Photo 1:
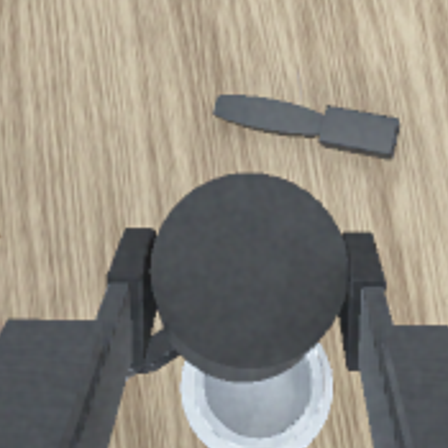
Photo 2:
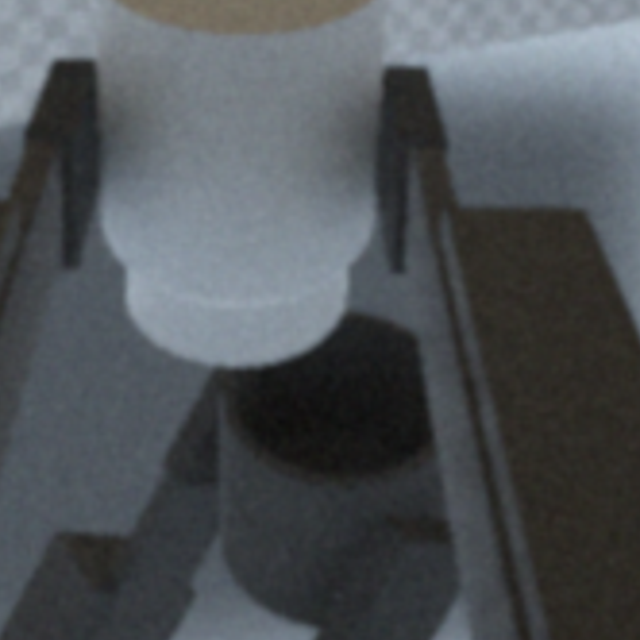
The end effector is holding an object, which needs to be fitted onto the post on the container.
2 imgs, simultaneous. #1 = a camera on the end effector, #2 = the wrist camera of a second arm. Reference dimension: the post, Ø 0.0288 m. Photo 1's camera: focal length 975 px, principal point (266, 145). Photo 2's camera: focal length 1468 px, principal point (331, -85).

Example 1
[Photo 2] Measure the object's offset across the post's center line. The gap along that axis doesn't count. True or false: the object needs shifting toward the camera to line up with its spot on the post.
True

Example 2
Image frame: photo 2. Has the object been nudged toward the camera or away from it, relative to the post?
Away from it

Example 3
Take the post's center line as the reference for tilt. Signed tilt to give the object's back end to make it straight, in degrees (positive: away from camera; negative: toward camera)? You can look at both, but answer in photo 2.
-2°

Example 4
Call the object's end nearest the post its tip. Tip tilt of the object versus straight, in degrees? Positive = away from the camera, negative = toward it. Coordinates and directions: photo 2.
-2°

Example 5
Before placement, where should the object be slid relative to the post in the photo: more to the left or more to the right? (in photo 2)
It should be slid more to the left.

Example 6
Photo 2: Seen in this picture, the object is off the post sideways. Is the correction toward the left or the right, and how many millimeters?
Toward the left, 15 mm

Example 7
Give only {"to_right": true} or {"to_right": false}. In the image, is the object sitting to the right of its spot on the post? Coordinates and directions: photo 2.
{"to_right": true}
